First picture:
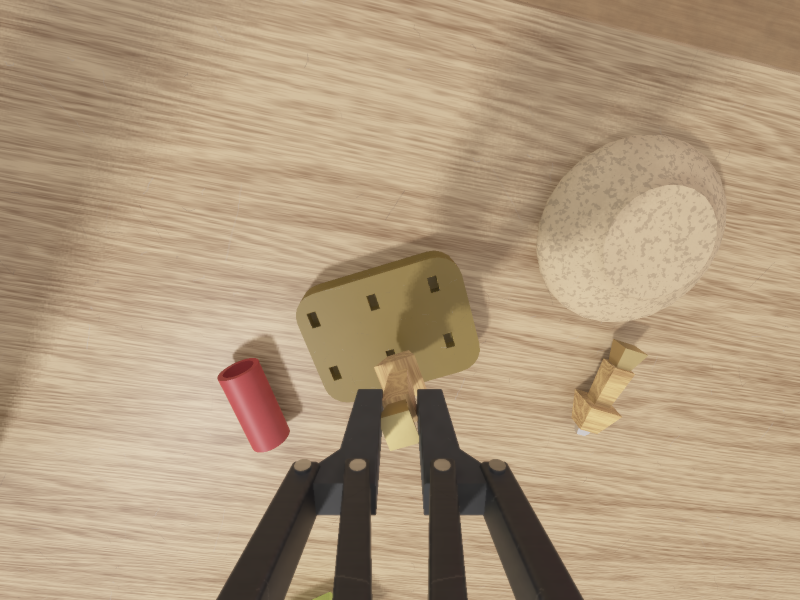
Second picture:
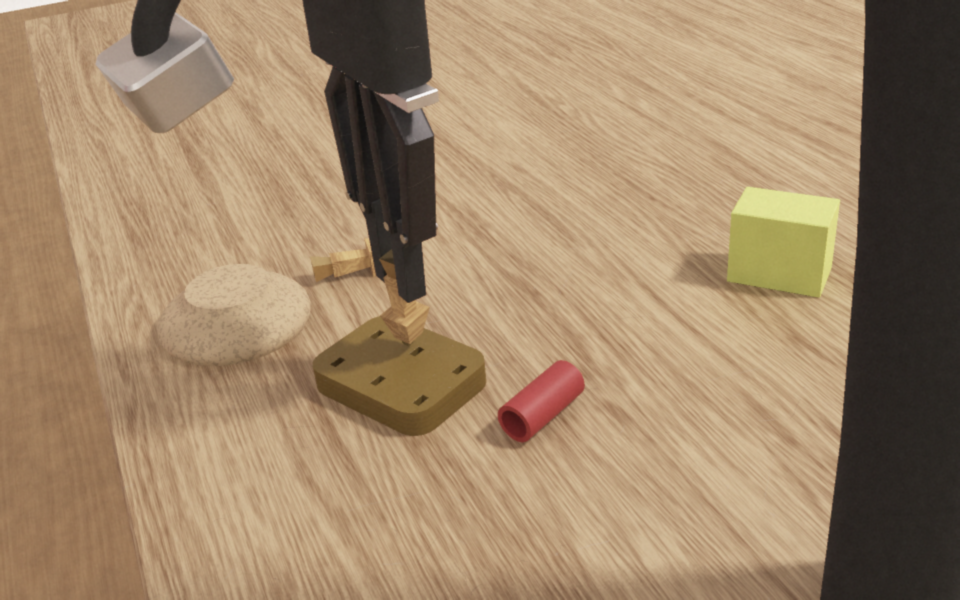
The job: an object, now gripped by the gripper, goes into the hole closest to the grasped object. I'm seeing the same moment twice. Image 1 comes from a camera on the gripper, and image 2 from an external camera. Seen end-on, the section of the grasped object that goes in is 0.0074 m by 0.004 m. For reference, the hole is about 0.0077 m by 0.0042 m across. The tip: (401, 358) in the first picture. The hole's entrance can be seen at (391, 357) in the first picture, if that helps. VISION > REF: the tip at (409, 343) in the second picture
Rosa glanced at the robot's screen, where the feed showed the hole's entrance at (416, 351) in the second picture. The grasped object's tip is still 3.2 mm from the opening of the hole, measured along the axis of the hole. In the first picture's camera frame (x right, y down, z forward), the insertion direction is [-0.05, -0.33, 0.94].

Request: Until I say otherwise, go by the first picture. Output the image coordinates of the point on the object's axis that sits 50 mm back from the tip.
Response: (399, 418)
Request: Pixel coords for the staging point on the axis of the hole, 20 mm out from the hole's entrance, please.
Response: (393, 378)
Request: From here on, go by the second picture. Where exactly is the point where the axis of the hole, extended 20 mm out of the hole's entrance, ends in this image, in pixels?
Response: (412, 320)
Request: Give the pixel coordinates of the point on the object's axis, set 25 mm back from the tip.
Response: (404, 306)
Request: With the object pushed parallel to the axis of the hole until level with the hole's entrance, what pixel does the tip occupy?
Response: (410, 348)
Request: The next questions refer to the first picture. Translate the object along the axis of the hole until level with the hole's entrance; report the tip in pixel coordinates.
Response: (401, 354)
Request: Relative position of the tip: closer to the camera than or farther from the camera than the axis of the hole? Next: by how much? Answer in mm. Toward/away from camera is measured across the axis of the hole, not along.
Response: closer, 0.7 mm
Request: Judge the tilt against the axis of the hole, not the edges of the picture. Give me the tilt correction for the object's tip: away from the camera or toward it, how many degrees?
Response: Toward the camera, 3°
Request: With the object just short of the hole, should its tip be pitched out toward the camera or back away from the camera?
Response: Out toward the camera
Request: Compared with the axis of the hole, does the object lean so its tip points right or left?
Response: right
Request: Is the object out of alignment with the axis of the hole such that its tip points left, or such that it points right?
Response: right
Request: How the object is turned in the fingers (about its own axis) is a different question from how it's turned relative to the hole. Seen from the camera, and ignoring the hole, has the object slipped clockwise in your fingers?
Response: No
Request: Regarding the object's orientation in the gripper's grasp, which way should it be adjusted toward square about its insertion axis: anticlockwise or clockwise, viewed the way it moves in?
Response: Clockwise
